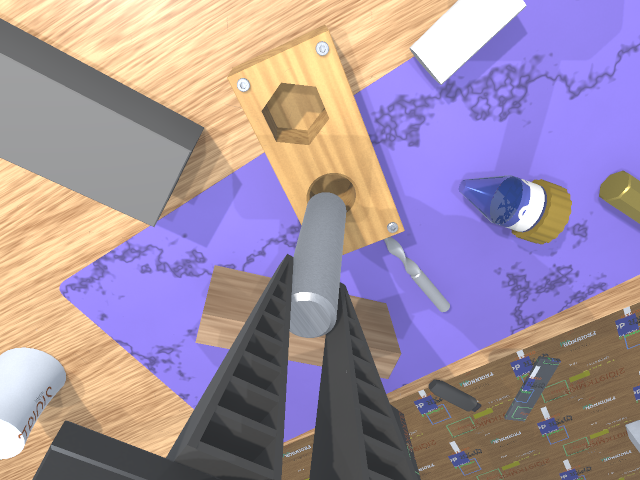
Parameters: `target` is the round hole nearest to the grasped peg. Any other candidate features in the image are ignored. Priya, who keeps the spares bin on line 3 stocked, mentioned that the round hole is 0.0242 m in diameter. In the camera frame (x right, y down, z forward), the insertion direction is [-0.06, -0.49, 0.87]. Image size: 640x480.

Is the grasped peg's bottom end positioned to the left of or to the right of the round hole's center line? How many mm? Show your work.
Leading end at (326, 209), round hole at (333, 197)
Gap along the axis ≈ 3.1 mm
Pushed straight in, it lands at (326, 206)
Its miss has a component of 8.3 px to the left
Scale that way ≈ 1.94 px/mm
Offset = 8.3 / 1.94 = 4.3 mm
=> left, 4.3 mm
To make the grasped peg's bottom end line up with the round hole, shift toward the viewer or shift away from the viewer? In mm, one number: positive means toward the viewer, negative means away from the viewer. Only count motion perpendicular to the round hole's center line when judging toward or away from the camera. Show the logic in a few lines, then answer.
Leading end at (326, 209), round hole at (333, 197)
Gap along the axis ≈ 3.1 mm
Pushed straight in, it lands at (326, 206)
Its miss has a component of 7.3 px away from the viewer
Scale that way ≈ 1.75 px/mm
Offset = 7.3 / 1.75 = 4.2 mm
=> 4.2
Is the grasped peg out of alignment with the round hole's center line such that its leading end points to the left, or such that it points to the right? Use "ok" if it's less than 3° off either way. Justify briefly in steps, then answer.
Leading end at (326, 209)
50 mm back along its center line: (317, 260)
If it were straight, that would be at (334, 260)
The difference has a component of 17.1 px to the left
At about 2.37 px/mm, that's 17.1 / 2.37 = 7.2 mm
Its rear end leans asin(7.2 / 50) = 8° that way, so its leading end points to the right
=> right
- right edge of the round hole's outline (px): (356, 193)
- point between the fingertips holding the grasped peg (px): (312, 275)
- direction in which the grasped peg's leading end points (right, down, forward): [0.09, -0.49, 0.87]
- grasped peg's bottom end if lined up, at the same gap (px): (333, 200)
